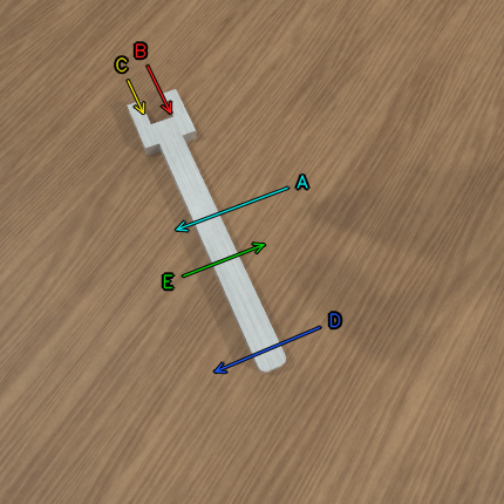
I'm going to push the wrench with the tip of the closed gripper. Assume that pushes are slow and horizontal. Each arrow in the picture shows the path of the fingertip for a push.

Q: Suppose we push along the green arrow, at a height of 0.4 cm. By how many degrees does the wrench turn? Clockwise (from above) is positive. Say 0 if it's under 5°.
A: -22
